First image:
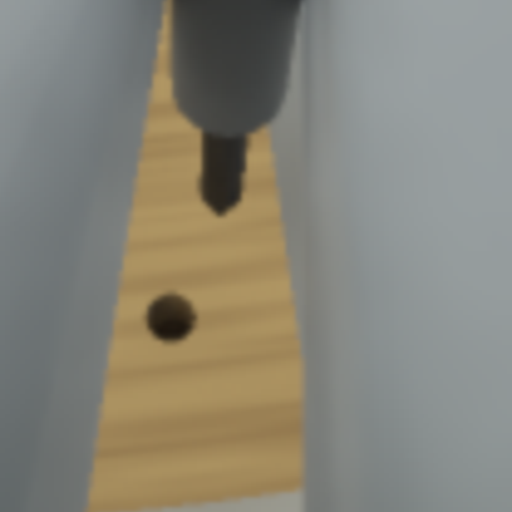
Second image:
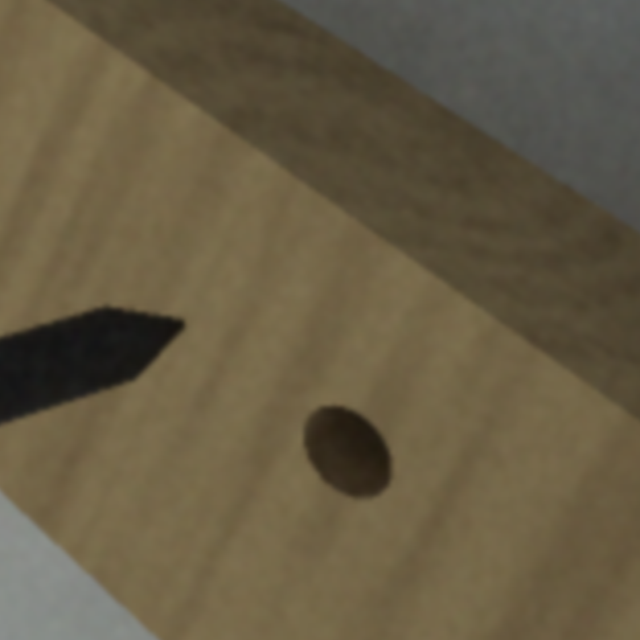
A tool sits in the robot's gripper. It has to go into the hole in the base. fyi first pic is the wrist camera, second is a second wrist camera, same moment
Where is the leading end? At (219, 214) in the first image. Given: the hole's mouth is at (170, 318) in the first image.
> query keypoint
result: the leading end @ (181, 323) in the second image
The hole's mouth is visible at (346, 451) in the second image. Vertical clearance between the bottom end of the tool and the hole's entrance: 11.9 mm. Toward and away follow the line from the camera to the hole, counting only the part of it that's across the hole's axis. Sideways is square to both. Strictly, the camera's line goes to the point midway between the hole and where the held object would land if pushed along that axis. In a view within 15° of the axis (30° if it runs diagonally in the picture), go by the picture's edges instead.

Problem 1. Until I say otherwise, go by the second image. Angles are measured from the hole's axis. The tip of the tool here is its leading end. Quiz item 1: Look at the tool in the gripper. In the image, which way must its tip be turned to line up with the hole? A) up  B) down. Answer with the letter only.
A

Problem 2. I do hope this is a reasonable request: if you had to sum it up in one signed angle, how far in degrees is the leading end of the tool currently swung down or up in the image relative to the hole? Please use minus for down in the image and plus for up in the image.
-8°

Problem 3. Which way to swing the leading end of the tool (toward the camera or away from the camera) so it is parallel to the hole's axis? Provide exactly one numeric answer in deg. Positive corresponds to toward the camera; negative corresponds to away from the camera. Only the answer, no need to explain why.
-2

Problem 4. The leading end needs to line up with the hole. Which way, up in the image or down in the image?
Down

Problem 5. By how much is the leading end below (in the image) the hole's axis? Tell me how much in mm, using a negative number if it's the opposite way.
-12
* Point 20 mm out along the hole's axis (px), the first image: (167, 293)
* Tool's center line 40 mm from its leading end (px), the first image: (230, 59)
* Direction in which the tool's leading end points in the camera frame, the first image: [-0.08, 0.47, 0.88]
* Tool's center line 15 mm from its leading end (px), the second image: (46, 365)
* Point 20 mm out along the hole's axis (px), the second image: (213, 556)
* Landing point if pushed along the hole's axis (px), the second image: (259, 275)
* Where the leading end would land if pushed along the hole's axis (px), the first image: (217, 234)
